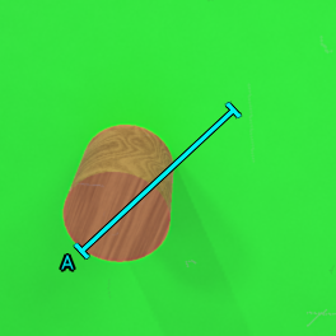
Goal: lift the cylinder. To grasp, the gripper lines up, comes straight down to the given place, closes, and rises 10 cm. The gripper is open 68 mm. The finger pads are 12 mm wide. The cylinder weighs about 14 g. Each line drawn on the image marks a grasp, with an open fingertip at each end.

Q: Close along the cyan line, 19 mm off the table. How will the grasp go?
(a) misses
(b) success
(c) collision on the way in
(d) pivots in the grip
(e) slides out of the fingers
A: b
